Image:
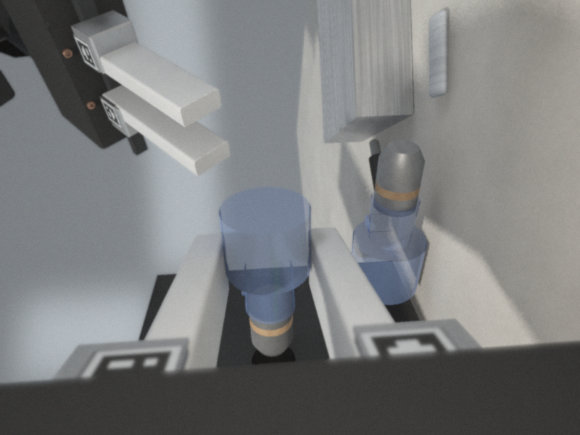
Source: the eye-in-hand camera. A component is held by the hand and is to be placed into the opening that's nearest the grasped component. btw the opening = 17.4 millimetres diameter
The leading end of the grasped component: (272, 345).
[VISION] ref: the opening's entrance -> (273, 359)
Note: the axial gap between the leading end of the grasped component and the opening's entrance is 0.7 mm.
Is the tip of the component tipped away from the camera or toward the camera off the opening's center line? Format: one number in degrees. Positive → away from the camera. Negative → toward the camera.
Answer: 0.0
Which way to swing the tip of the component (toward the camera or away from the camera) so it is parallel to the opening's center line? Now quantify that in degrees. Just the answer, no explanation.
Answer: 0.0°
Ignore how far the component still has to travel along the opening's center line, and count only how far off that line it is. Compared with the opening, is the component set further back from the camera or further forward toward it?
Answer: Further back
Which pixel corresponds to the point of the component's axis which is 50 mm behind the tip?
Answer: (267, 246)
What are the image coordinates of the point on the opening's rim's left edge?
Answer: (251, 361)
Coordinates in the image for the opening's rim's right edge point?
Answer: (295, 358)
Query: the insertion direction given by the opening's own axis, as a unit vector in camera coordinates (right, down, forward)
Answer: [0.01, 0.84, 0.54]
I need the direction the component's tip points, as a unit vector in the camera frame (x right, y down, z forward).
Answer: [0.01, 0.84, 0.54]
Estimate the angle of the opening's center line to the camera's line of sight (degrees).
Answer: 38.9°
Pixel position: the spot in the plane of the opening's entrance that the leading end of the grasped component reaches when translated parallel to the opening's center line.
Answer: (272, 346)
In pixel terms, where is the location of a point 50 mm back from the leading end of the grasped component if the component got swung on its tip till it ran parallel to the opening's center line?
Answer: (267, 246)
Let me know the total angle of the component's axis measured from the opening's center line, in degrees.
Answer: 0.0°
